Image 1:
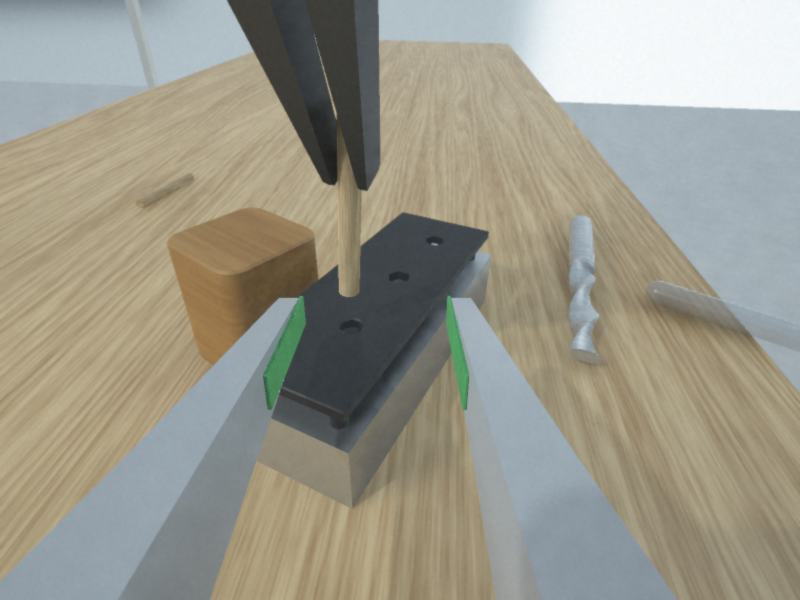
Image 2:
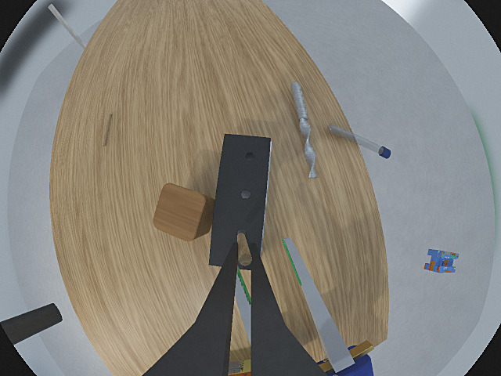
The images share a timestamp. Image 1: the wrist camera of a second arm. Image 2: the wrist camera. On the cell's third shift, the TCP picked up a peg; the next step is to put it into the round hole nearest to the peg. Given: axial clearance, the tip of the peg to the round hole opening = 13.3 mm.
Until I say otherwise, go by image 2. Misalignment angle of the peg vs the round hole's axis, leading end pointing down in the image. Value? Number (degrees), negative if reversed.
-4

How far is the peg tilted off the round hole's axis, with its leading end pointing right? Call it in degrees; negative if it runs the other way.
-5

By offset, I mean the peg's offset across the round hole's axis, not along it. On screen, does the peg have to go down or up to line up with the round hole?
Up

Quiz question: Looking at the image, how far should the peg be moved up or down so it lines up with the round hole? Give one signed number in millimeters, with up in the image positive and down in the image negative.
+1.1 mm
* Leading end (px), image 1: x=349, y=290
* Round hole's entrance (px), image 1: x=351, y=325
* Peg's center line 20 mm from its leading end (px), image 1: x=349, y=228
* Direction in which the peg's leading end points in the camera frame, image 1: [-0.07, 0.77, 0.64]
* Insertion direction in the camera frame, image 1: [-0.02, 0.82, 0.57]
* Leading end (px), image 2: x=241, y=236
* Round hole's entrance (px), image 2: x=241, y=233
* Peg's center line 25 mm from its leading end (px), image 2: x=242, y=245
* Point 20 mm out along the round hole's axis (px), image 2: x=240, y=236
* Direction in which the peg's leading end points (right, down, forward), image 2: [-0.09, 0.08, 0.99]
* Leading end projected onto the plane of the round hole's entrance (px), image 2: x=242, y=234
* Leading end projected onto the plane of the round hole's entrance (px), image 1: x=351, y=328
